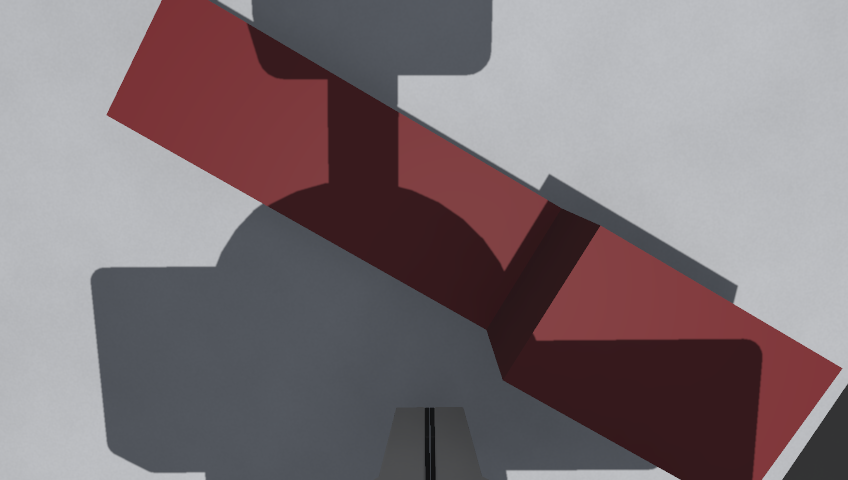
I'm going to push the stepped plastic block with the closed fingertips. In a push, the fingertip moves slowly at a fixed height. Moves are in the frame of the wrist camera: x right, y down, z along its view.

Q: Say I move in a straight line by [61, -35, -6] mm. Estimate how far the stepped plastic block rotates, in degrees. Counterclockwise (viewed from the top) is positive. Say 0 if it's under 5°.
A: 28

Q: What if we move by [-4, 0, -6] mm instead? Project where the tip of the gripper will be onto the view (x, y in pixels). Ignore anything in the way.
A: [414, 457]

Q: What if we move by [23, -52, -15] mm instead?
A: [527, 255]

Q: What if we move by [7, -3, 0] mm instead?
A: [456, 436]

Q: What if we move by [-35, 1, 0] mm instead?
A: [299, 452]
